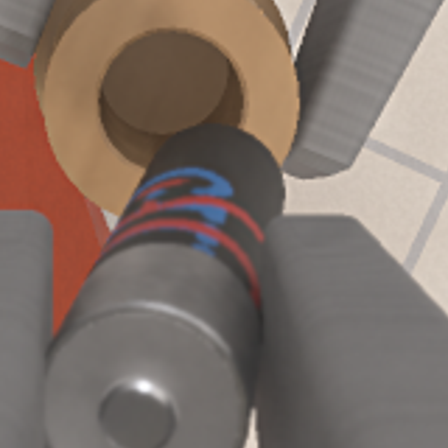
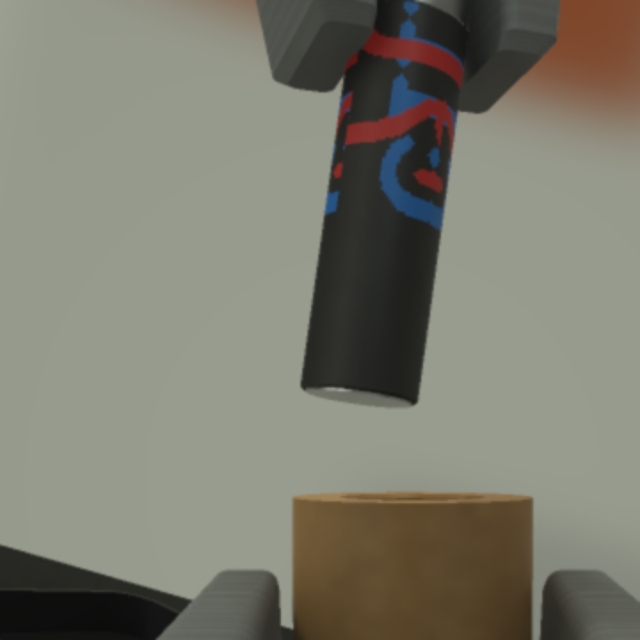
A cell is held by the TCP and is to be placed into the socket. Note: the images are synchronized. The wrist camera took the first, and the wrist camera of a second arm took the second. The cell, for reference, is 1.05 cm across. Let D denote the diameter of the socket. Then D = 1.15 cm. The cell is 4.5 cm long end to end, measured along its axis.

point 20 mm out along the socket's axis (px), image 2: (412, 259)
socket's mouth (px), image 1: (171, 103)
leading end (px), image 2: (358, 399)
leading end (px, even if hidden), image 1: (214, 191)

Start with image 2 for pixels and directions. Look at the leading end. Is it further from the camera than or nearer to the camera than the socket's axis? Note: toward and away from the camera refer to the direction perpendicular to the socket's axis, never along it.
further

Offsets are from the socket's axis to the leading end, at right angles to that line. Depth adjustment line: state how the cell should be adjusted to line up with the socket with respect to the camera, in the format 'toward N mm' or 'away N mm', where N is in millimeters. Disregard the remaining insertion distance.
toward 3.5 mm
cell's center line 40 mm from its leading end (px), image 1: (149, 380)
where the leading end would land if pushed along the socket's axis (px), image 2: (358, 494)
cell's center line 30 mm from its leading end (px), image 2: (404, 66)

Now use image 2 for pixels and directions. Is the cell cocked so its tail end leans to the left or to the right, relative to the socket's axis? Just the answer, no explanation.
right

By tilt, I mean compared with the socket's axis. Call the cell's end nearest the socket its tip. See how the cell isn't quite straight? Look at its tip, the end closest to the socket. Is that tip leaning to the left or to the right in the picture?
Left
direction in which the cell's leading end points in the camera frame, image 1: [0.16, -0.17, 0.97]
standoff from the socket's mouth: 8.5 mm
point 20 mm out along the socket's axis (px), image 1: (183, 158)

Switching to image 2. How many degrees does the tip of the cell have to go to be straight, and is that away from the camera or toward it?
3°, away from the camera

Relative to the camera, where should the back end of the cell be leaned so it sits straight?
Toward the camera
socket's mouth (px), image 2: (412, 496)

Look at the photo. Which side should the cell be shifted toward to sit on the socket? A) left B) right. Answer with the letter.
B
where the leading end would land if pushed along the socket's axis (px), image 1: (207, 166)

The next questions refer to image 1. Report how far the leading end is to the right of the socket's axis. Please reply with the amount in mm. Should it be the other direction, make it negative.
2.9

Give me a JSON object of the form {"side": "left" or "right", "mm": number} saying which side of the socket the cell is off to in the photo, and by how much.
{"side": "right", "mm": 2.9}

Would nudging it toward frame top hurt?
No

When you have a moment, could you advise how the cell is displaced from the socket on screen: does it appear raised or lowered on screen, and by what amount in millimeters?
Lowered, 5.0 mm
